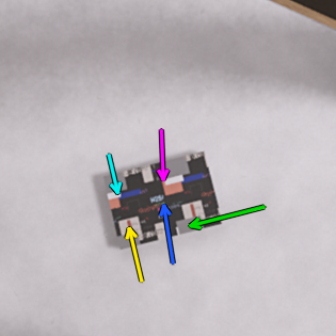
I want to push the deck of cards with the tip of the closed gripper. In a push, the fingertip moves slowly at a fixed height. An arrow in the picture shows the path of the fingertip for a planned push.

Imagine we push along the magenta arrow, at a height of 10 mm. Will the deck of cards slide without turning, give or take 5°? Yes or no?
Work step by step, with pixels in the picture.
The push goes from (161, 130) to (163, 179).
In the picture, it goes mostly down.
The center of mass is at (163, 200).
The push's line passes through the center of mass.
Pushing down, through the center of mass, slides it with almost no turn.
Answer: Yes
